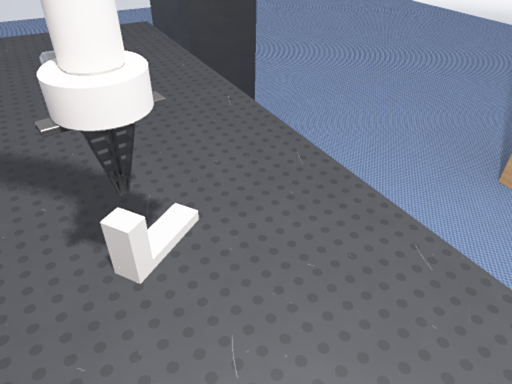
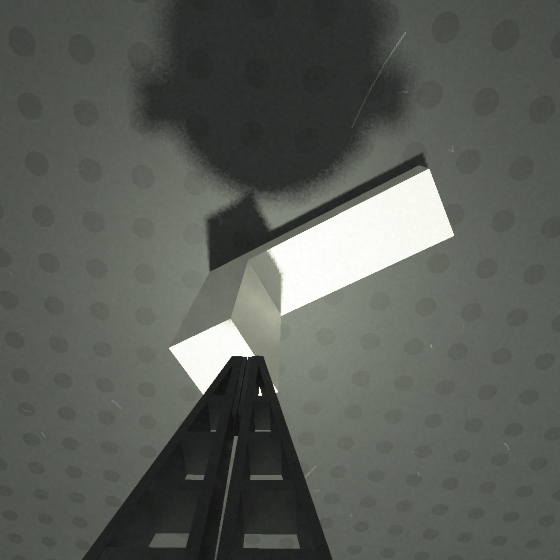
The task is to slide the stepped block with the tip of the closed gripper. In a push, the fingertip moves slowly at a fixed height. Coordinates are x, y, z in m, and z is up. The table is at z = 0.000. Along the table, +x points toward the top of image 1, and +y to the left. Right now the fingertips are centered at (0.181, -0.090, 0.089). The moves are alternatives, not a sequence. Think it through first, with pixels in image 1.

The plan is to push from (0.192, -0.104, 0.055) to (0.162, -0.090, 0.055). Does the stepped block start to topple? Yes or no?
Center of mass: (145, 240)
Path: (146, 212) to (124, 233)
The push is 0.055 m up, and the edge of the base is 0.035 m past the center of mass.
Tipping takes table friction over about 0.6, and most tables have less.
Answer: No

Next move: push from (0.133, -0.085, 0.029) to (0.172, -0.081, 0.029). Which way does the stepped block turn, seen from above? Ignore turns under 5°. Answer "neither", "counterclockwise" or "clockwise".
Center of mass: (145, 240)
Path: (115, 274) to (123, 244)
Looking along the push, its line passes 0.020 m left of the center of mass.
Pushing on the left turns it clockwise.
Answer: clockwise

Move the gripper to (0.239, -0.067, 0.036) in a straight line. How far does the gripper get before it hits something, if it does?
Path of the gripper's tip: (123, 192) to (125, 199)
Height above the table: 0.089 m to 0.036 m
Nothing is in the way.
Answer: All the way

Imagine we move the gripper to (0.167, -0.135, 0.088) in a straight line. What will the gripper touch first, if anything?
Path of the gripper's tip: (123, 192) to (168, 204)
Height above the table: 0.089 m to 0.088 m
Nothing is in the way.
Answer: Nothing

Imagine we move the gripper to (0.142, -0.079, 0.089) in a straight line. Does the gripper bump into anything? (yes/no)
Path of the gripper's tip: (123, 192) to (98, 220)
Height above the table: 0.089 m to 0.089 m
Nothing is in the way.
Answer: no

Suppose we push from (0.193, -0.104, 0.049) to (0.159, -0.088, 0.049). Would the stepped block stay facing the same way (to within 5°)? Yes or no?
Center of mass: (145, 240)
Path: (147, 217) to (123, 239)
The line of the push goes through the center of mass.
That leaves almost no lever to turn it.
Answer: Yes
